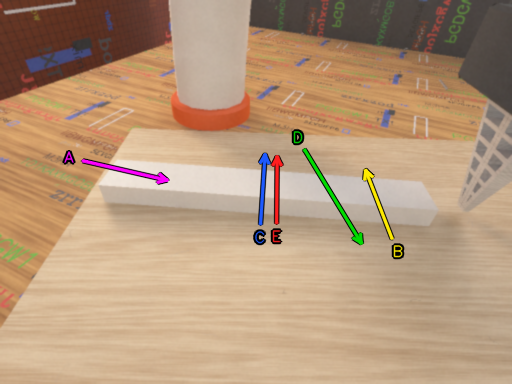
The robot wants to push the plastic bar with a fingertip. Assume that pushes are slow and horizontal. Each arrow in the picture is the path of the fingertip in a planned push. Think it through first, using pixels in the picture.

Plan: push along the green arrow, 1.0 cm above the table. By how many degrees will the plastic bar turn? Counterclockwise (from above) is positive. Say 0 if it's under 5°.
Center of mass: (266, 191)
Path: (304, 149) to (361, 242)
Looking along the push, its line passes 4.8 cm left of the center of mass.
Pushing on the left turns it clockwise.
Answer: -28
